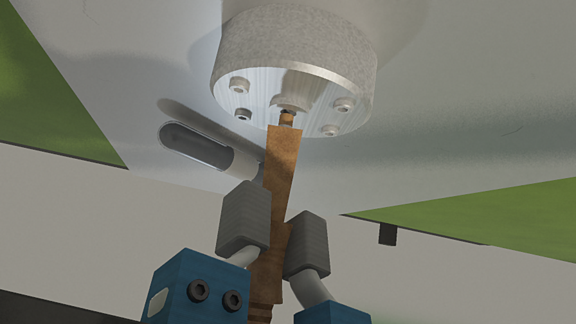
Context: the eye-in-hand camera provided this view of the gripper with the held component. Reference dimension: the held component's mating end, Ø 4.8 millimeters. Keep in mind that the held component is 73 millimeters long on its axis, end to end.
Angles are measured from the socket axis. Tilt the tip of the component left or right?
Right
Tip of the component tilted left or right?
Left
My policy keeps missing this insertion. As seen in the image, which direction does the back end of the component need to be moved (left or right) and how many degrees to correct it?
Left, 2 degrees
